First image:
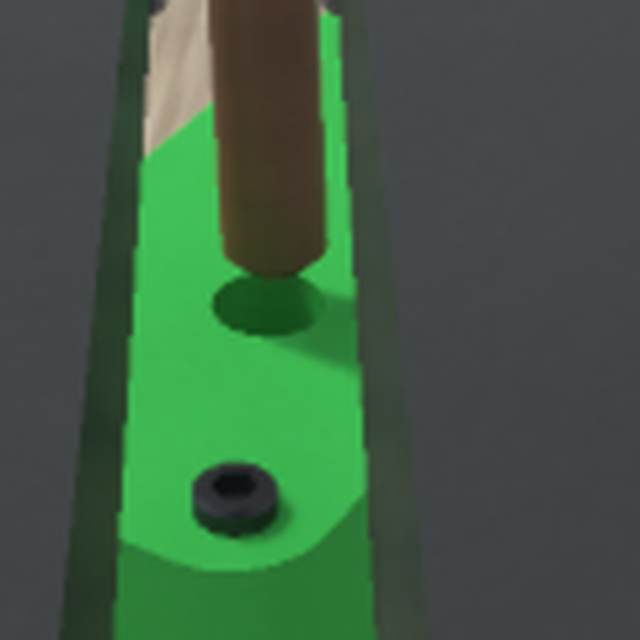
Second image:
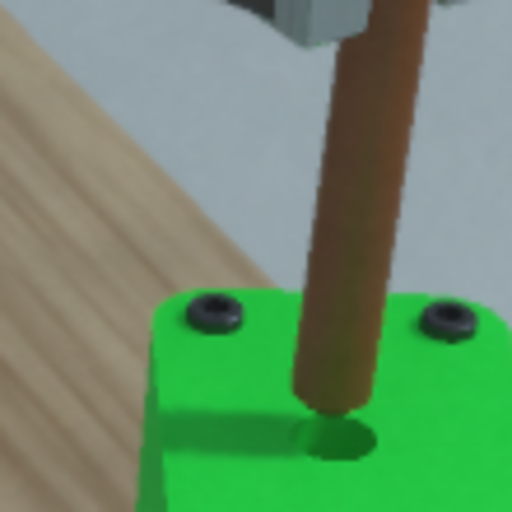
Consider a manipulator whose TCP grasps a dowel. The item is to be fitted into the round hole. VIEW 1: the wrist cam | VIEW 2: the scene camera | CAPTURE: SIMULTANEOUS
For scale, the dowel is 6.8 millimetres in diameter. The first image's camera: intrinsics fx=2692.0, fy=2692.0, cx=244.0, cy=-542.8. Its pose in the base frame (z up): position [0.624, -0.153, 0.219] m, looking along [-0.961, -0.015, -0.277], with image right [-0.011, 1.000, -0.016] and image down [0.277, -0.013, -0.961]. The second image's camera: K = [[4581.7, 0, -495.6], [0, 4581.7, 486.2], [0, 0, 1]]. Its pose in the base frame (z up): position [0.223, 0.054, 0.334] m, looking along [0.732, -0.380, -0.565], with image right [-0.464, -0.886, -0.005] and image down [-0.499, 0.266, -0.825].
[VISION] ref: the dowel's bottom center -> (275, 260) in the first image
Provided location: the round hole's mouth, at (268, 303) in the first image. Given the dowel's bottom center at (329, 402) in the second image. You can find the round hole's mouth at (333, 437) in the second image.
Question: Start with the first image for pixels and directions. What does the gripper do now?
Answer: It's lined up and straight, so guide it straight in.
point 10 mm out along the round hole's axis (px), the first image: (266, 163)
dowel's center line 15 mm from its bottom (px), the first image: (265, 45)
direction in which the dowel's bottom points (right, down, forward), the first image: [0.05, 0.96, 0.28]
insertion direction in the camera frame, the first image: [0.02, 0.96, 0.28]
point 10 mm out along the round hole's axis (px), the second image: (345, 337)
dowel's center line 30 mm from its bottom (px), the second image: (375, 86)
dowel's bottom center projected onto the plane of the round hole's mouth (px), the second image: (325, 436)
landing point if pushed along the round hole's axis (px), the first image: (276, 308)
